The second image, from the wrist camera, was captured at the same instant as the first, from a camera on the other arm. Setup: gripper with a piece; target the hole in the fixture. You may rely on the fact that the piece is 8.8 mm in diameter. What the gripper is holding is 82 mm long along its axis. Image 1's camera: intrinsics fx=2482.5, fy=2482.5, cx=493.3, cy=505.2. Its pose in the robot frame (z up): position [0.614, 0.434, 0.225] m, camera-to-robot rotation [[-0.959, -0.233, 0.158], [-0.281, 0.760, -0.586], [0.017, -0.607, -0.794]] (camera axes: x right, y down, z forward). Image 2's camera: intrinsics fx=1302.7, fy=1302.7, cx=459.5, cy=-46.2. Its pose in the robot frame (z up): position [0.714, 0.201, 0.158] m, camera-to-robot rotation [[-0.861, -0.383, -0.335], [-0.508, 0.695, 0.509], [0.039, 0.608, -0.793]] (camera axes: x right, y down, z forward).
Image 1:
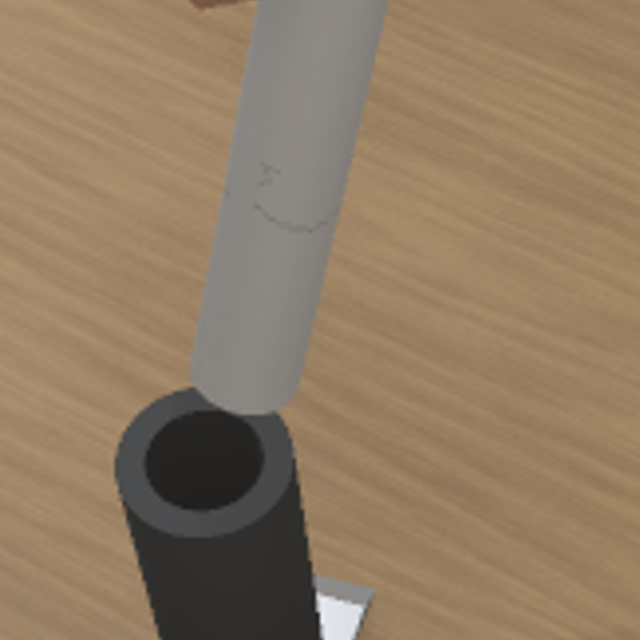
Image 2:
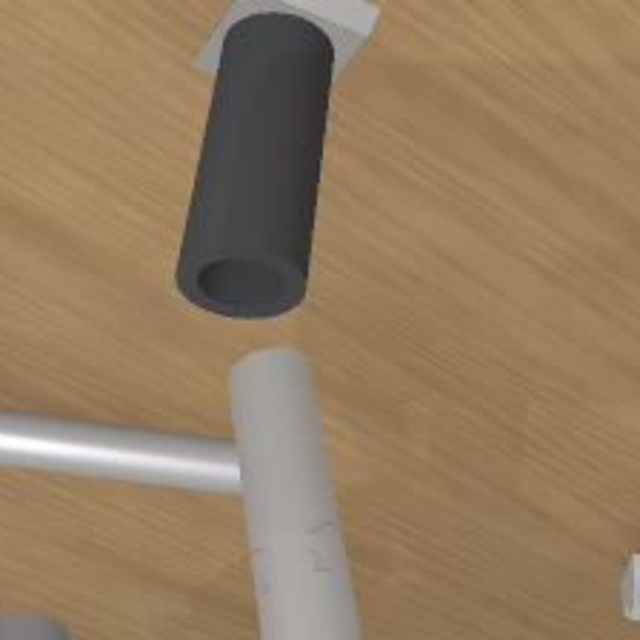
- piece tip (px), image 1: [245, 374]
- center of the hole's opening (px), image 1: [204, 460]
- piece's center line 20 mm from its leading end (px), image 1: [284, 188]
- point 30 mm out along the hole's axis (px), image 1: [157, 240]
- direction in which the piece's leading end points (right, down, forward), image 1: [-0.22, 0.65, 0.73]
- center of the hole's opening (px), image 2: [240, 283]
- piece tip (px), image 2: [268, 374]
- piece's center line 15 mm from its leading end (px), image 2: [289, 499]
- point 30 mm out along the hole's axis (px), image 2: [197, 550]
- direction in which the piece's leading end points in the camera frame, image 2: [-0.25, -0.57, 0.78]
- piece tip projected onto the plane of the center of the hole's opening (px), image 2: [280, 285]
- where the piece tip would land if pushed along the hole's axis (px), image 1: [258, 449]
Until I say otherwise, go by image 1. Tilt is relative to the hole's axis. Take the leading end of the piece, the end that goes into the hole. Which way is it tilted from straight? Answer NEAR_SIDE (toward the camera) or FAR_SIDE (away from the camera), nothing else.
NEAR_SIDE
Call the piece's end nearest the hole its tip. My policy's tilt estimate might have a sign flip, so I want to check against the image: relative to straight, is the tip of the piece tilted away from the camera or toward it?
The tip is tilted toward the camera.
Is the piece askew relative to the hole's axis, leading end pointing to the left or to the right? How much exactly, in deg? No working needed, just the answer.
15.3° left
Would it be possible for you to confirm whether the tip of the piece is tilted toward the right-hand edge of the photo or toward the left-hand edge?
It is tilted toward the left-hand edge.
